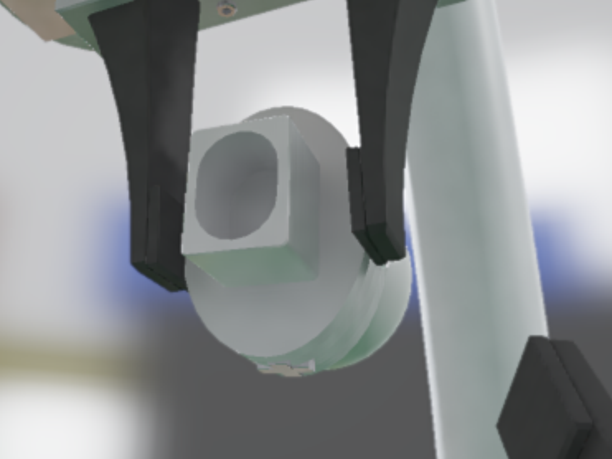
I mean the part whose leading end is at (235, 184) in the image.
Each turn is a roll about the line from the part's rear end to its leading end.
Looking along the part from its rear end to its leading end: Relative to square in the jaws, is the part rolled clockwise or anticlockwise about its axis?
Anticlockwise
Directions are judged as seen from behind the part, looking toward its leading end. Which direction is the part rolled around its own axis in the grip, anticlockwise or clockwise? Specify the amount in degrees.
Anticlockwise, 3°
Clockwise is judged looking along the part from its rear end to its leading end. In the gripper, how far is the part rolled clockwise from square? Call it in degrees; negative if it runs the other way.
-3
